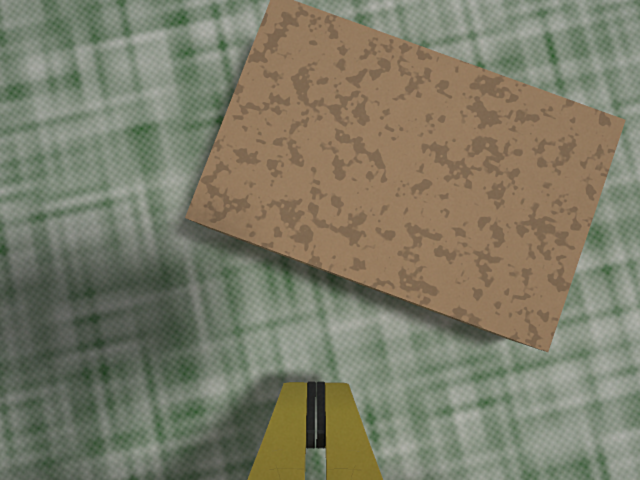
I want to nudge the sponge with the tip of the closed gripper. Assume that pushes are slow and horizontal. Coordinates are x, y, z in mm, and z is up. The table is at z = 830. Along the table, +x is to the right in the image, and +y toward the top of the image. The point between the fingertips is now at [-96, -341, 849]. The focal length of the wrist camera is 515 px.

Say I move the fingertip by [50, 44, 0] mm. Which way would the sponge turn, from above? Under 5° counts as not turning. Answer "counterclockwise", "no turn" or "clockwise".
counterclockwise
